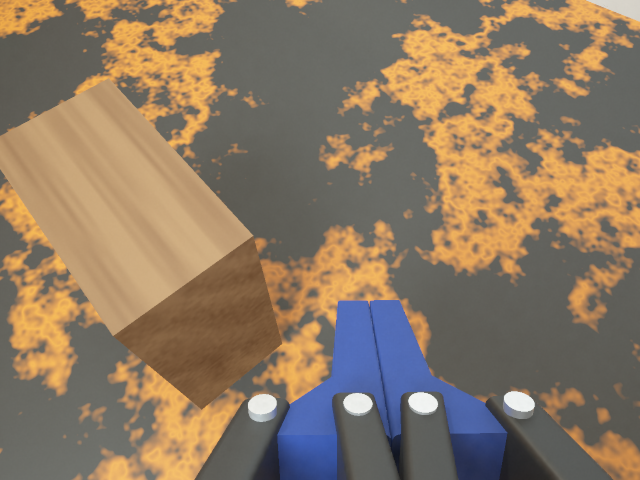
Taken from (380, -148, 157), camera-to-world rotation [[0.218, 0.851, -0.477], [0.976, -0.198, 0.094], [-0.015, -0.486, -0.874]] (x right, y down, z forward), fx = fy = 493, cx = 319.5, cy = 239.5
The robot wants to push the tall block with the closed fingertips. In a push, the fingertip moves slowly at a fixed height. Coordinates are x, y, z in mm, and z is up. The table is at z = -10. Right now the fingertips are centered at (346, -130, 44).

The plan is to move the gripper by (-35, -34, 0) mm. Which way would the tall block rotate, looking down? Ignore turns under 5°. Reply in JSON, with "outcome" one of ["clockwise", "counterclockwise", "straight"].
{"outcome": "counterclockwise"}

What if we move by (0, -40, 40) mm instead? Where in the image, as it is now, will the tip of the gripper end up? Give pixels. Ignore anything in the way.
(138, 308)

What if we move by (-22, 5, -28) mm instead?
(358, 291)

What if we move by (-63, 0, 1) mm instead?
(311, 132)
